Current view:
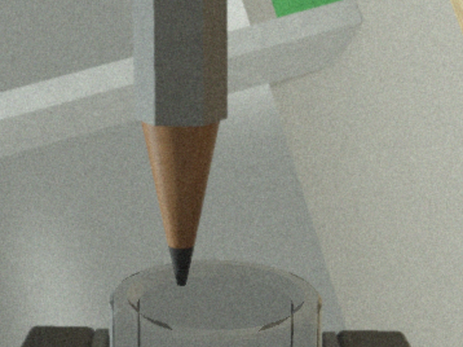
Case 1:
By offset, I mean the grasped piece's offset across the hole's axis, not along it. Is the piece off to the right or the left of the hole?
It's off to the left.
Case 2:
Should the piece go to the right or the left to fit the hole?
It should go to the right.
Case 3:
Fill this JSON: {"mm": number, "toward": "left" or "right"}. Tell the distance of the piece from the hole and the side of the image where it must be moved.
{"mm": 3.7, "toward": "right"}
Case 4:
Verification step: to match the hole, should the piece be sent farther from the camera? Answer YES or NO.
NO
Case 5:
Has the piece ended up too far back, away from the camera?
Yes
